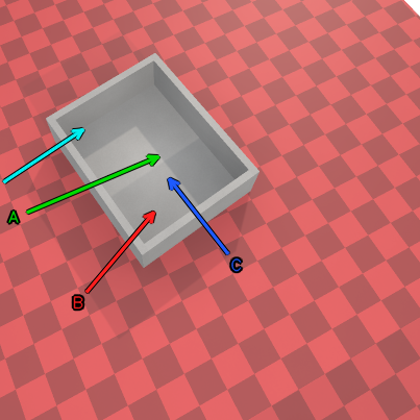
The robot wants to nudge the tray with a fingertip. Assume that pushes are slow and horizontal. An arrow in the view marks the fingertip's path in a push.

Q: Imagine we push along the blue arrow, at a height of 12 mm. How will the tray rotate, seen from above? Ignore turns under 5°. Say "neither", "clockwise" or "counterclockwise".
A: neither
